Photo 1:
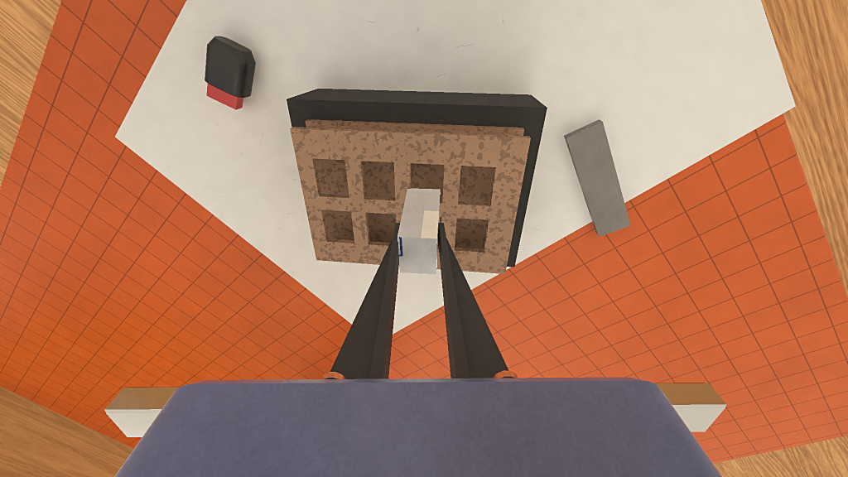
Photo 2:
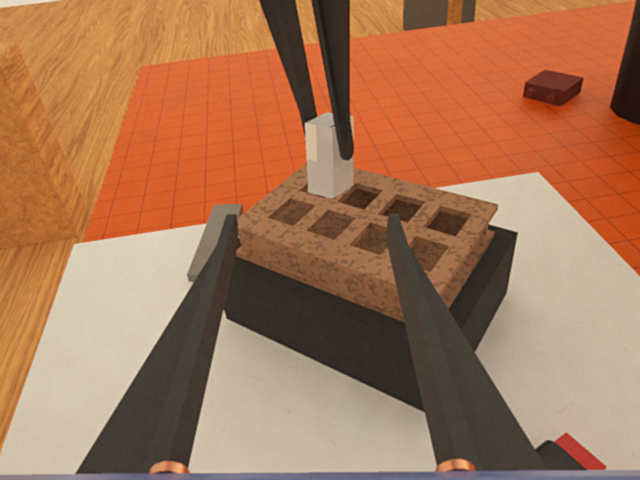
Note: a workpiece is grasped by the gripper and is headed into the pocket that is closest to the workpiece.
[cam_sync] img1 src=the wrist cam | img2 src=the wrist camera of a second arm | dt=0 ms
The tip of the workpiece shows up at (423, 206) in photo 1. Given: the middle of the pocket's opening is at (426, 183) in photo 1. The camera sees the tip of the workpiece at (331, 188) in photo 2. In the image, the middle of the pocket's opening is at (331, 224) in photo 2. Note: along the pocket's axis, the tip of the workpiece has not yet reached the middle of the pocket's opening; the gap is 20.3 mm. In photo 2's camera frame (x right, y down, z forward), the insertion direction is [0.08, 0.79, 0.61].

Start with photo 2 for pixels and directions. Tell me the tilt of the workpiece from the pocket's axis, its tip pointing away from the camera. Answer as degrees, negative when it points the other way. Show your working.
If it were straight, the workpiece would be seen about 58° from end-on
It's seen about 65° from end-on
Its back end leans 65 - 58 = 7° away from the camera, so its tip points toward the camera
=> -7
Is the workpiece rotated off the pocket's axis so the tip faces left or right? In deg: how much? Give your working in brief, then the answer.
Tip at (331, 188)
30 mm back along its center line: (329, 132)
If it were straight, that would be at (326, 135)
The difference has a component of 3.1 px right
At about 2.08 px/mm, that's 3.1 / 2.08 = 1.5 mm
Its back end leans asin(1.5 / 30) = 3° that way, so its tip points left
=> 3 degrees left
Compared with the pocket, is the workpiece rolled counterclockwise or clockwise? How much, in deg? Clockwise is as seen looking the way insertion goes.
1 degree counterclockwise
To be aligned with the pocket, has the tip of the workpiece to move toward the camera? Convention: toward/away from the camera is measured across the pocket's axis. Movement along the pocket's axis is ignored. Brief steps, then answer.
Photo 2: tip at (331, 188), pocket at (331, 224)
Photo 1: tip at (423, 206), pocket at (426, 183)
Let g be the gap along the axis, d the offset away from photo 2's camera, and s the offset to the right in photo 2
s ≈ 1.3 mm
In photo 2 it looks 18.2 mm out along the axis: 0.81 g + 0.59 d = 18.2
In photo 1 it looks 1.3 mm across the axis (right is positive): 0.73 d - 0.68 s = 1.3
Solving: g = 20.3 mm, d = 3.0 mm
=> Yes
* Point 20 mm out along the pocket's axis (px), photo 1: (422, 199)
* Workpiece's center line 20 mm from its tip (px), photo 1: (420, 231)
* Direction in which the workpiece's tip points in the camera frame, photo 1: [0.07, -0.64, 0.77]
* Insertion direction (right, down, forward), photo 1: [0.10, -0.52, 0.85]
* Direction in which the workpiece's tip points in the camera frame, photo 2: [0.03, 0.86, 0.50]
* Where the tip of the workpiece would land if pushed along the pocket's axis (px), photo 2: (333, 220)
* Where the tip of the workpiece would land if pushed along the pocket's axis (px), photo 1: (427, 189)
